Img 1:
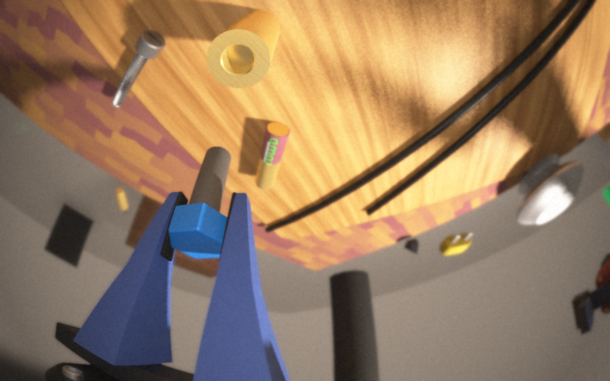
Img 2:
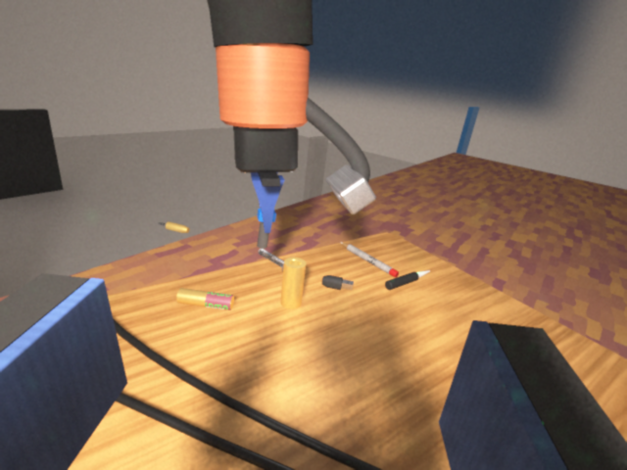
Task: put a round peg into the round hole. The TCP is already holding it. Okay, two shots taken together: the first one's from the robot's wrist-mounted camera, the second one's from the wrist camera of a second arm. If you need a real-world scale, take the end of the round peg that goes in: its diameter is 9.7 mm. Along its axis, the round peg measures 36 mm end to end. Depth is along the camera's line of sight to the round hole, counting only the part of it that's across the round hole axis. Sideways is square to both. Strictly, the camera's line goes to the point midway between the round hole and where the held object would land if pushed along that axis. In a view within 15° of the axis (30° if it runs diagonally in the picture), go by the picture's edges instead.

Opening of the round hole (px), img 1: (237, 60)
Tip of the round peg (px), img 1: (218, 157)
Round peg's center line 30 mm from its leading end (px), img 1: (199, 227)
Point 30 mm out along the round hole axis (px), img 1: (209, 108)
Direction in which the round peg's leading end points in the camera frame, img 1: [-0.08, -0.73, 0.68]
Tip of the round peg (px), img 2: (262, 245)
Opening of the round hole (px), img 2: (295, 262)
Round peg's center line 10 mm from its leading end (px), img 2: (263, 236)
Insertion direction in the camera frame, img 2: [-0.11, 0.90, 0.42]
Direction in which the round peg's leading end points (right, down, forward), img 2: [-0.19, 0.88, 0.44]
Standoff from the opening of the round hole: 12 mm
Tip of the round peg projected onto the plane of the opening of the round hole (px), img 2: (261, 257)
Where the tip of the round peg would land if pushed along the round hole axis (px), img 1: (225, 136)

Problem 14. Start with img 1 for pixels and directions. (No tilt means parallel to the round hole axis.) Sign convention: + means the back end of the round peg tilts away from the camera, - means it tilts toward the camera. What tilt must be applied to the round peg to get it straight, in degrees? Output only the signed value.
+5

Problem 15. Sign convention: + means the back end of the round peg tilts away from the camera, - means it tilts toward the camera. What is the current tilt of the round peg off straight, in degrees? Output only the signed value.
-5

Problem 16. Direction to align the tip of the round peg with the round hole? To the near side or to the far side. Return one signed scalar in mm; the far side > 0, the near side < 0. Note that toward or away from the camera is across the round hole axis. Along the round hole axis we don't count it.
-32
